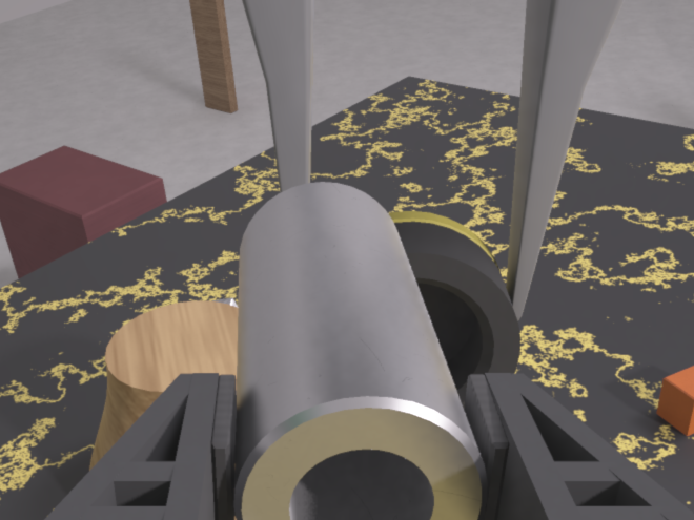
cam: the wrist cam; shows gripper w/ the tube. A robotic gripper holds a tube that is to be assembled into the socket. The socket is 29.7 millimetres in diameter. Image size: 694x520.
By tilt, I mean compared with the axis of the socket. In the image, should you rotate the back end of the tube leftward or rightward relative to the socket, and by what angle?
Leftward, 5°

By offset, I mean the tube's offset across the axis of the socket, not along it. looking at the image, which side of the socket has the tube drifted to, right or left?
left

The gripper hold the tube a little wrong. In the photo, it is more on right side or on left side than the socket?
Left side

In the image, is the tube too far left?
Yes

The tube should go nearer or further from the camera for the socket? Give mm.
Further, 27 mm.
